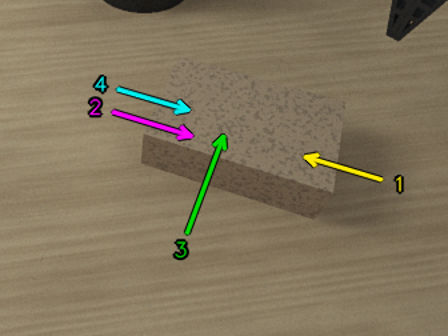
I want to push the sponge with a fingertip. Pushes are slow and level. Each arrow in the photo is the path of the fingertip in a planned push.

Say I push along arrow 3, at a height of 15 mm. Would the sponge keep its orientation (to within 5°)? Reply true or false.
false
